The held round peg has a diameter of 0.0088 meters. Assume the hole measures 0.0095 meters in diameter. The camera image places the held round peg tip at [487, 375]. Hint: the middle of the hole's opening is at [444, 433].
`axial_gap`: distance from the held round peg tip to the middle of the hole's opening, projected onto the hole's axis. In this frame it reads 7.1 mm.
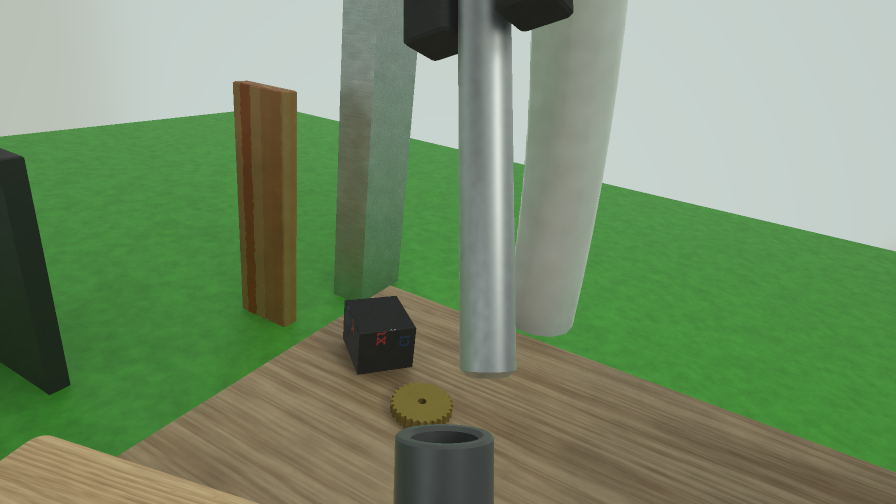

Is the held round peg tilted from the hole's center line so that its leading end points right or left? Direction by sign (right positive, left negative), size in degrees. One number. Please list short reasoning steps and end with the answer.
Leading end at [487, 375]
50 mm back along its center line: [485, 65]
If it were straight, that would be at [489, 68]
The difference has a component of 4.9 px left
At about 6.09 px/mm, that's 4.9 / 6.09 = 0.8 mm
Its back end leans asin(0.8 / 50) = 1° that way, so its leading end points right
Final answer: 1
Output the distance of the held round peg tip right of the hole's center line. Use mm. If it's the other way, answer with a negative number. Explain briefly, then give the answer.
Leading end at [487, 375], hole at [444, 433]
Gap along the axis ≈ 7.1 mm
Pushed straight in, it lands at [487, 422]
Its miss has a component of 42.9 px right
Scale that way ≈ 6.82 px/mm
Offset = 42.9 / 6.82 = 6.3 mm
Final answer: 6.3
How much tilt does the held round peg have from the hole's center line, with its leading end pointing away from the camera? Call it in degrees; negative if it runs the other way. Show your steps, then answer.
If it were straight, the held round peg would be seen about 83° from end-on
It's seen about 82° from end-on
Its back end leans 83 - 82 = 1° toward the camera, so its leading end points away from the camera
Final answer: 1
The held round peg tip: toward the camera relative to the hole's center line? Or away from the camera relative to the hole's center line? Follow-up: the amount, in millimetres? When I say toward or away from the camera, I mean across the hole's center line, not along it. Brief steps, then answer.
Leading end at [487, 375], hole at [444, 433]
Gap along the axis ≈ 7.1 mm
Pushed straight in, it lands at [487, 422]
Its miss has a component of 12.5 px away from the camera
Scale that way ≈ 1.47 px/mm
Offset = 12.5 / 1.47 = 8.5 mm
Final answer: 8.5 mm away
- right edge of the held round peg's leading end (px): [509, 375]
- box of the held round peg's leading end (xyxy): [466, 372, 509, 378]
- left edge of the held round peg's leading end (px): [466, 375]
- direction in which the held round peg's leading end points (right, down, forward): [0.00, 1.00, -0.08]
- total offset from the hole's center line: 10.6 mm
